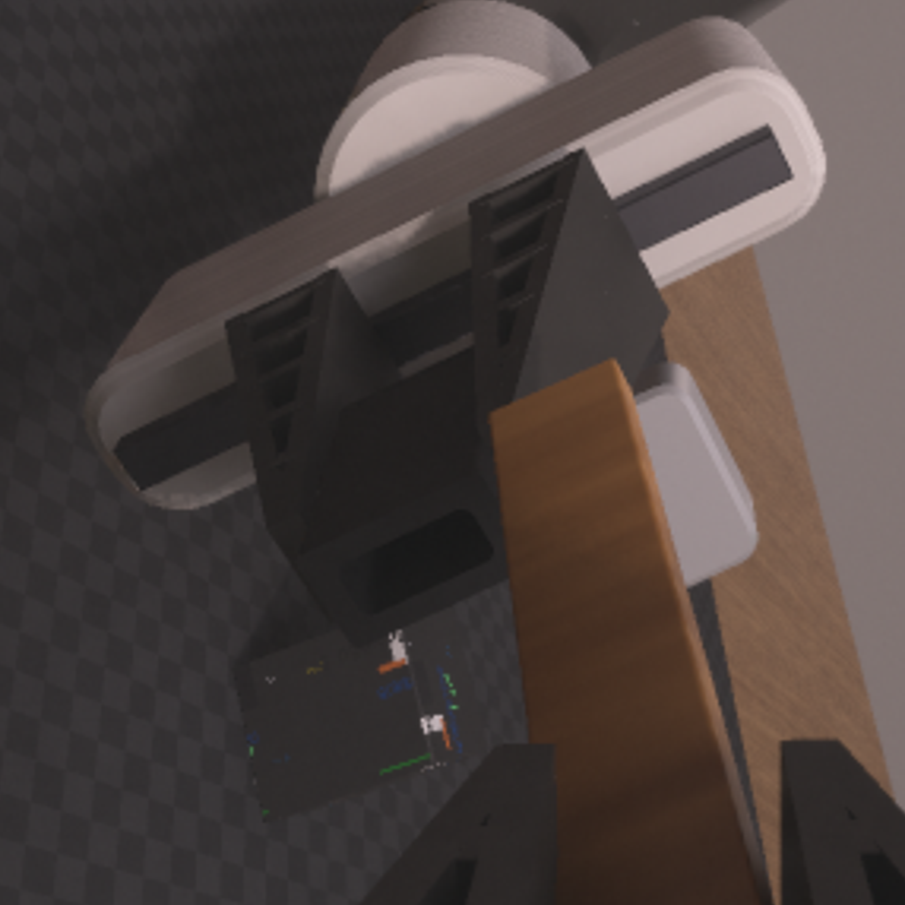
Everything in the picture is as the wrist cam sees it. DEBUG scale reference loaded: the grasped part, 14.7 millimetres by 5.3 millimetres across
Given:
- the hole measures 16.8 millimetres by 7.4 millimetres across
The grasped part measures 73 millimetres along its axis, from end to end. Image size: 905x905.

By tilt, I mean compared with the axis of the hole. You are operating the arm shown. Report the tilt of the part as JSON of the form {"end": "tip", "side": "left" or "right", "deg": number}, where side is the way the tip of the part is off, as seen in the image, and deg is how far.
{"end": "tip", "side": "left", "deg": 7}
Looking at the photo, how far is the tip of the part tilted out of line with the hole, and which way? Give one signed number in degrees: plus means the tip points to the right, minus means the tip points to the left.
-7°
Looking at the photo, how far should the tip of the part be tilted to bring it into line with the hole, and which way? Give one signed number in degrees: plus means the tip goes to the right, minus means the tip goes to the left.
7°
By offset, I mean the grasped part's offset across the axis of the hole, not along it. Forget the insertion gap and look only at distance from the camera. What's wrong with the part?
Too close to the camera.
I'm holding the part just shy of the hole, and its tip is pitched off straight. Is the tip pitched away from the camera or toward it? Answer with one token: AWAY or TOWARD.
TOWARD
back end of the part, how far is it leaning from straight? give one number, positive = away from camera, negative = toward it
+9°
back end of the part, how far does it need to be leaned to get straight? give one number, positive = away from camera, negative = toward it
-9°
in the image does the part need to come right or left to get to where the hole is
left
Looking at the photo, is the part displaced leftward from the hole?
No
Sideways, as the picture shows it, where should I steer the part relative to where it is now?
Further left
